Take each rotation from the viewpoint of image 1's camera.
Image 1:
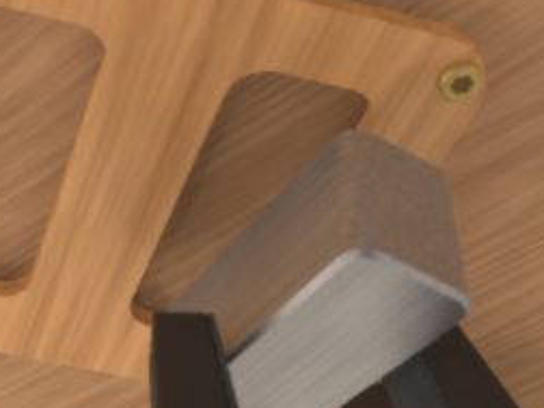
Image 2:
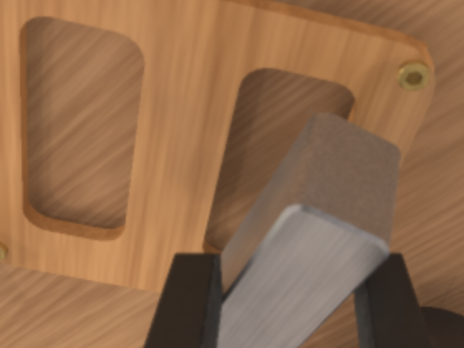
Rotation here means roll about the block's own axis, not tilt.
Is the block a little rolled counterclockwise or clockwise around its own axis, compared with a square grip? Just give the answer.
clockwise
